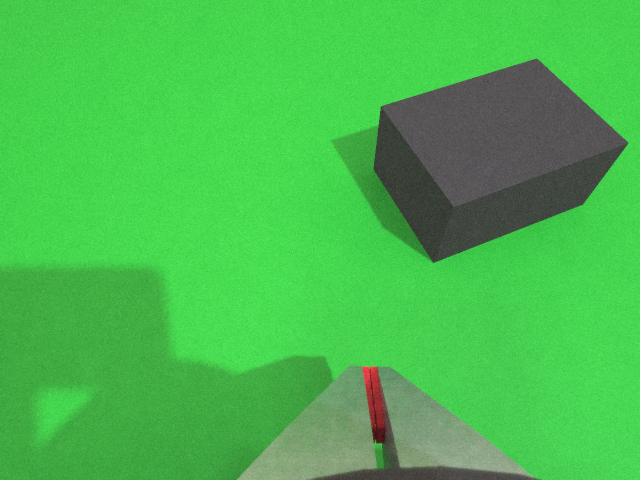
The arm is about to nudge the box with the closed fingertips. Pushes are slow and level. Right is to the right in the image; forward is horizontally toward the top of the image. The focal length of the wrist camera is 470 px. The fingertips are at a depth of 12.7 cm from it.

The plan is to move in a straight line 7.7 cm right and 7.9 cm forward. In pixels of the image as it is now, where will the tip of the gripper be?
[571, 153]

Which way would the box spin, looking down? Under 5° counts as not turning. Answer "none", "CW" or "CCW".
CCW
